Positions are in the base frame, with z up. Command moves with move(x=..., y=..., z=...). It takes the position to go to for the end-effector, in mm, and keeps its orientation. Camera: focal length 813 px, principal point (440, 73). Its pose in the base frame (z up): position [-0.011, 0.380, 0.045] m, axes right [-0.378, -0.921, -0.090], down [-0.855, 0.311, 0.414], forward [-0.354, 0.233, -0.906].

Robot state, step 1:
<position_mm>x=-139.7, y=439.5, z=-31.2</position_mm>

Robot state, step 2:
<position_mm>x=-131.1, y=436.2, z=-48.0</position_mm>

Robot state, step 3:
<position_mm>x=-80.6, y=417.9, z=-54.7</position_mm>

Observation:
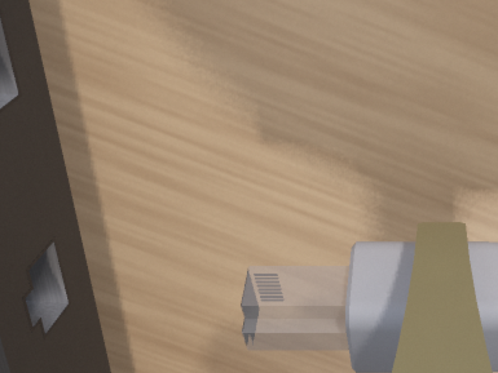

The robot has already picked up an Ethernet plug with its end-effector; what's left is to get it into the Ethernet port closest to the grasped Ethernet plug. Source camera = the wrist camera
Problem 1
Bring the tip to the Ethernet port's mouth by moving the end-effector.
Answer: move(x=-68.3, y=446.9, z=-55.9)

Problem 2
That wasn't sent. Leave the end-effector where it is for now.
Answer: move(x=-80.6, y=417.9, z=-54.7)

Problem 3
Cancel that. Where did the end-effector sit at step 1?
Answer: x=-139.7, y=439.5, z=-31.2
